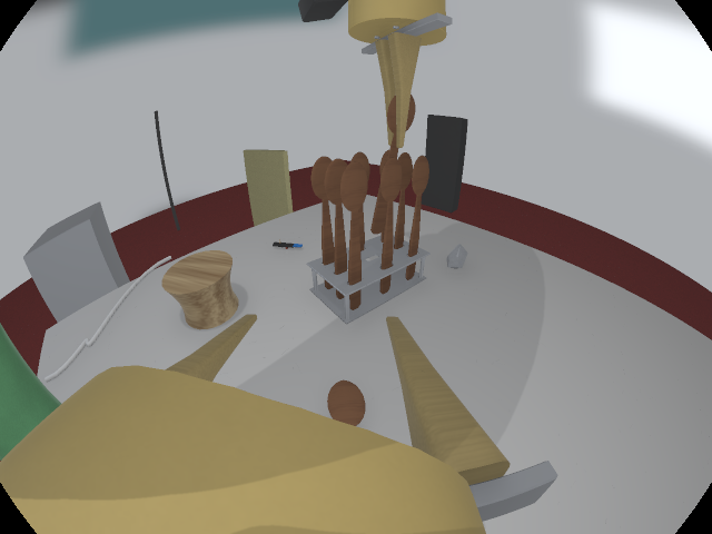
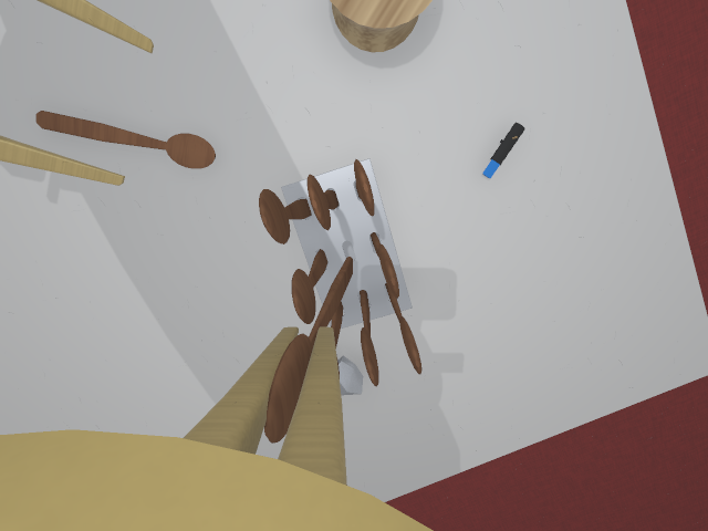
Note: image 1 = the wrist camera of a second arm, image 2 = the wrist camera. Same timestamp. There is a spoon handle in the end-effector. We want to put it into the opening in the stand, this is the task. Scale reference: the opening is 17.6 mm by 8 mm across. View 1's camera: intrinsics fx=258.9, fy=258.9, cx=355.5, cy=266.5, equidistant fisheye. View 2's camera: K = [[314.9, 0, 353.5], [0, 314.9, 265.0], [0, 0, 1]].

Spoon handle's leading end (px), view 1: [376, 233]
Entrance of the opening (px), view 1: [372, 257]
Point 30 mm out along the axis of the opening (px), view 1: [373, 232]
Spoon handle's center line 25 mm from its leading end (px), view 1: [380, 212]
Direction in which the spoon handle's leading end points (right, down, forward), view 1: [-0.14, 0.78, 0.61]
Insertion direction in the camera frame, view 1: [0.00, 0.84, 0.54]
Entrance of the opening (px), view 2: [348, 251]
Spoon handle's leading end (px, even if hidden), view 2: [350, 264]
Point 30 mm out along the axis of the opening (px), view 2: [348, 259]
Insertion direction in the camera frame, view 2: [0.00, -0.22, 0.98]
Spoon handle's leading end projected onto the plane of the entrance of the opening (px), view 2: [350, 256]
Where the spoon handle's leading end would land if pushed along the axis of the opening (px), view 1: [375, 256]

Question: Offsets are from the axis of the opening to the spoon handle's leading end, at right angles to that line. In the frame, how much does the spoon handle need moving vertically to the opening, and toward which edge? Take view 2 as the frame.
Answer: 4.3 mm, toward the top edge

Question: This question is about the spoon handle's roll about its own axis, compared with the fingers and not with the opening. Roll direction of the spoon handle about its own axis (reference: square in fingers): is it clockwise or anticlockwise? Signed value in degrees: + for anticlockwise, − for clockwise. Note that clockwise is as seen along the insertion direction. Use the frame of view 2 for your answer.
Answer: 0

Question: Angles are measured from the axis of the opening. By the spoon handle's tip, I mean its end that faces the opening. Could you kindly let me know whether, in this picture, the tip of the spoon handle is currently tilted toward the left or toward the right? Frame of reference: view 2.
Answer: The tip is tilted toward the right.

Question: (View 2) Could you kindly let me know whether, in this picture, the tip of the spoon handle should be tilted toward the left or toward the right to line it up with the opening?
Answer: The tip should be tilted toward the left.

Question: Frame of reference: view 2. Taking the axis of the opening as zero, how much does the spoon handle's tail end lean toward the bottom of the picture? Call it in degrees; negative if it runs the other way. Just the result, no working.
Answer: 6

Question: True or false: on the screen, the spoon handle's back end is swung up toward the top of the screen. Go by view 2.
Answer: False

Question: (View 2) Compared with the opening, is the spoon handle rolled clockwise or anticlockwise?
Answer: Clockwise

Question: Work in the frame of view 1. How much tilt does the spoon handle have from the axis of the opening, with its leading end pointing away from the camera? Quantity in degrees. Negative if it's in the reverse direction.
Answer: 5

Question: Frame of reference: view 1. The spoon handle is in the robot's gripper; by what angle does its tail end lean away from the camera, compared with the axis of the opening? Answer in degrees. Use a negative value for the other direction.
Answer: -5
